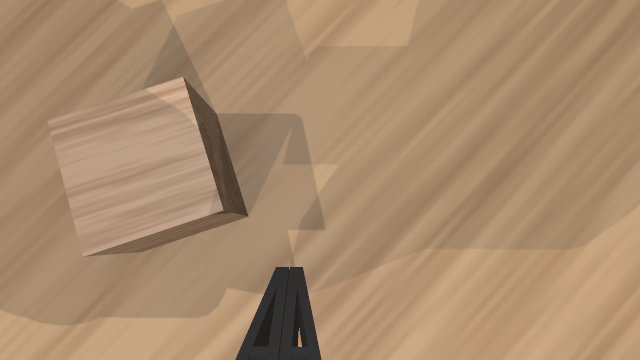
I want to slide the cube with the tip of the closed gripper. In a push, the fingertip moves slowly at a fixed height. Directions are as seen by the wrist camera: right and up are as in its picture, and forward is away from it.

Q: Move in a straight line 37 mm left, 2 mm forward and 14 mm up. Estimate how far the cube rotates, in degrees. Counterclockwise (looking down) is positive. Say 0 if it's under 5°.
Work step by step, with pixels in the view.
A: The push goes from [290, 286] to [157, 233].
In the view, it goes mostly left.
The center of mass is at [160, 174]. Projected to the push's height, it's at [173, 179].
The push's line passes below the center of mass.
Pushing left, below the center of mass, turns it clockwise.
Answer: -23
